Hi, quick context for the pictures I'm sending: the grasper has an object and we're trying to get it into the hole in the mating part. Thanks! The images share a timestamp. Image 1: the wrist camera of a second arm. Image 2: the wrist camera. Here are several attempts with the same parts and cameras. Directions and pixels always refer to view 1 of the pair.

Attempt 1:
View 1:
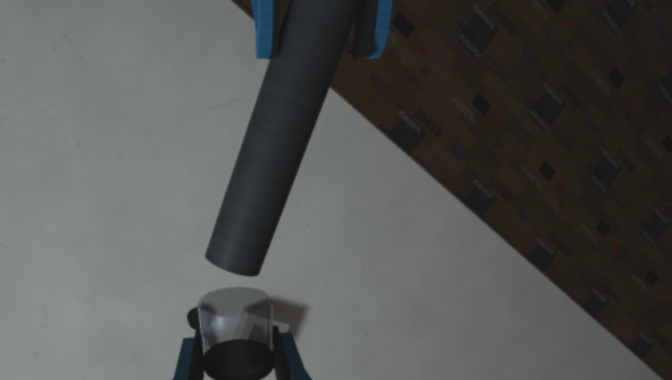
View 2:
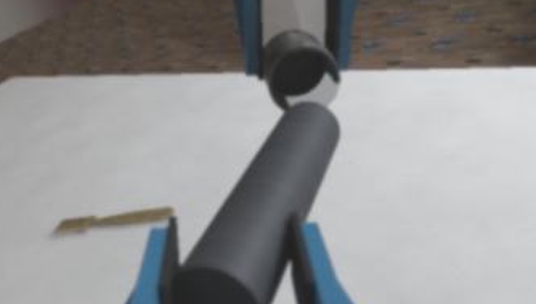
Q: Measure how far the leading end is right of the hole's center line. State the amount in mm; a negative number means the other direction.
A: -0.2
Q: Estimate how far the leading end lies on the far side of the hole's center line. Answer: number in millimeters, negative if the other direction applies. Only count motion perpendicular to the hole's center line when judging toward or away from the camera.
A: 14.4
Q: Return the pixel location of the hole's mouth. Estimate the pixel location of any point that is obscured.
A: (234, 300)
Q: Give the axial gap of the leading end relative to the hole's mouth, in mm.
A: 8.1 mm

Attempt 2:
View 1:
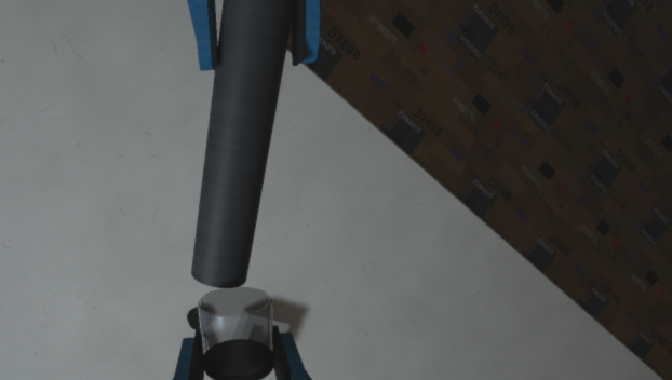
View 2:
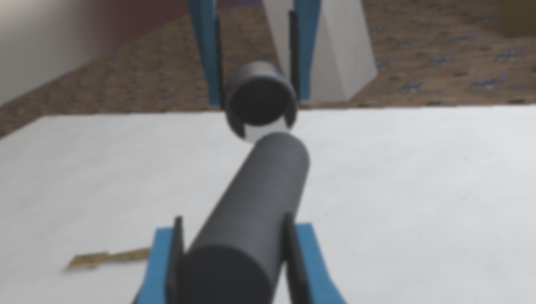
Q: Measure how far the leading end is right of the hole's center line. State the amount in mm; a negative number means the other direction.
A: -5.0
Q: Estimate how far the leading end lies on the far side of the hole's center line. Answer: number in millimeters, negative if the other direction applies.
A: 17.5
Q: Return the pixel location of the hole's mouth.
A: (234, 300)
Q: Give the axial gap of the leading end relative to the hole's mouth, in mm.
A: 2.8 mm
